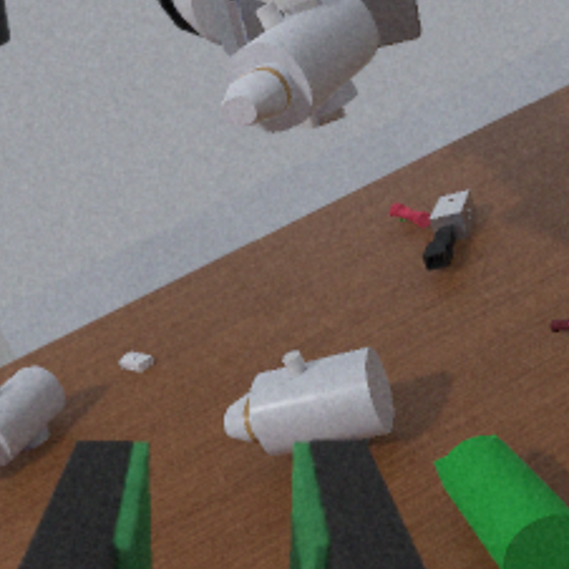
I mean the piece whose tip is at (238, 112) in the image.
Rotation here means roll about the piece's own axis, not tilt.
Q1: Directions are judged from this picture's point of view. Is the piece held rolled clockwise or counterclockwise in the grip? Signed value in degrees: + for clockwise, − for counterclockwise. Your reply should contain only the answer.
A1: -19
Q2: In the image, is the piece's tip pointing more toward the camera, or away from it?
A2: Toward
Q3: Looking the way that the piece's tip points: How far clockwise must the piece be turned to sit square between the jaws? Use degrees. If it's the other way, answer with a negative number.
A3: -19
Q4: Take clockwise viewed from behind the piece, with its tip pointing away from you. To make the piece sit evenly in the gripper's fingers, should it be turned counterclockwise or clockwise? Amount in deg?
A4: 19° counterclockwise
